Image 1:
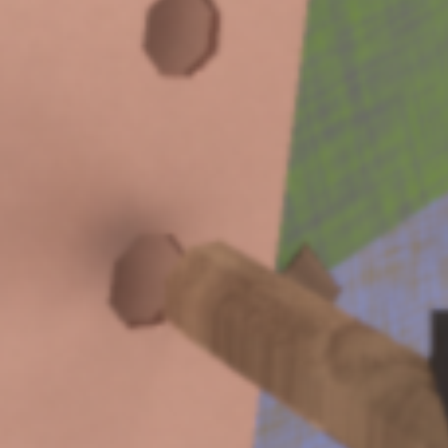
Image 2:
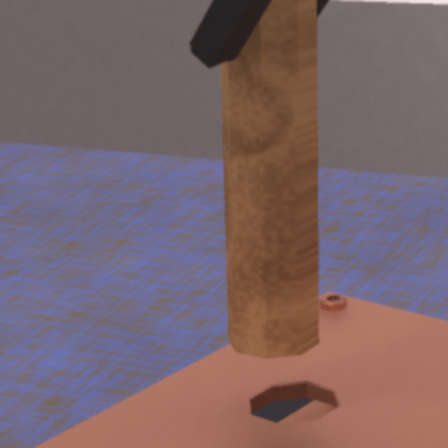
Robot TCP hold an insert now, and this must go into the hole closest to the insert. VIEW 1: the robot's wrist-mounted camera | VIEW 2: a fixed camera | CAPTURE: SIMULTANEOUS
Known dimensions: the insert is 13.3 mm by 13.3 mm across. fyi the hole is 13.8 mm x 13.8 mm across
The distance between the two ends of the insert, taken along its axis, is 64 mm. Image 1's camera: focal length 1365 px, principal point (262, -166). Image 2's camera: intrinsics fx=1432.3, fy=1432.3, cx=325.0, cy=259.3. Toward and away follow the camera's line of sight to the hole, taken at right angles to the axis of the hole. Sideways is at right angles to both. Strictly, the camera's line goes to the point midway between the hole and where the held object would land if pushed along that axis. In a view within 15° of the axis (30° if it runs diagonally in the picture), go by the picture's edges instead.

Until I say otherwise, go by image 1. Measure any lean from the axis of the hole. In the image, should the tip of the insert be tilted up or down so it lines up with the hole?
down

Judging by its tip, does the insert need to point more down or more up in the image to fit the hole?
down

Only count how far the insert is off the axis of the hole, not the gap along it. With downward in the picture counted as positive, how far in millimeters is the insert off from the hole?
-2 mm

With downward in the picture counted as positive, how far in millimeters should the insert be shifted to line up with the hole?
+2 mm

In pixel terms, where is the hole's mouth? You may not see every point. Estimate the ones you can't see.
(151, 281)

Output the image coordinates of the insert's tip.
(202, 288)

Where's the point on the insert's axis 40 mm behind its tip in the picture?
(387, 404)

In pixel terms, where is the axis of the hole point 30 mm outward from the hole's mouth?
(272, 344)

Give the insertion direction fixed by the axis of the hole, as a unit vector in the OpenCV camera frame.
[-0.61, -0.02, 0.80]

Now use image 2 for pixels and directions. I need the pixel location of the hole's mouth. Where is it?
(293, 401)

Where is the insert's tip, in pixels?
(273, 342)

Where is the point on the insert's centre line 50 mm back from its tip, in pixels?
(268, 21)

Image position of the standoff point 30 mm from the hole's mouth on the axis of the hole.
(282, 224)

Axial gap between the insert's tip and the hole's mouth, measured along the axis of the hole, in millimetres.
11 mm

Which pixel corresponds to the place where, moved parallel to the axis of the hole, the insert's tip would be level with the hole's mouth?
(277, 403)

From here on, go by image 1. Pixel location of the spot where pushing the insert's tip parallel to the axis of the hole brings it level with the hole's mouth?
(162, 268)

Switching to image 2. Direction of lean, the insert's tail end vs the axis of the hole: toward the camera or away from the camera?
away

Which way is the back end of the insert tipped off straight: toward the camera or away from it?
The back end is tipped away from the camera.
